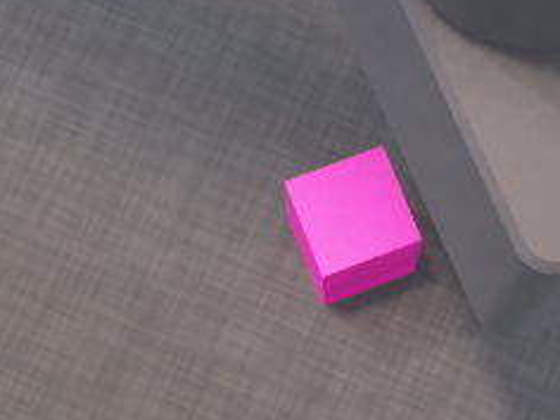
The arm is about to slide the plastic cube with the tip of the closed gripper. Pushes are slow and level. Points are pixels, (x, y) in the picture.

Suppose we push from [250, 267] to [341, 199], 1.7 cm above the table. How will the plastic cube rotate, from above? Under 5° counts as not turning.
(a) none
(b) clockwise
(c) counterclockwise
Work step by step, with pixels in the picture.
In the picture, it goes mostly right.
The center of mass is at [351, 229].
The push's line passes above the center of mass.
Pushing right, above the center of mass, turns it clockwise.
Answer: b
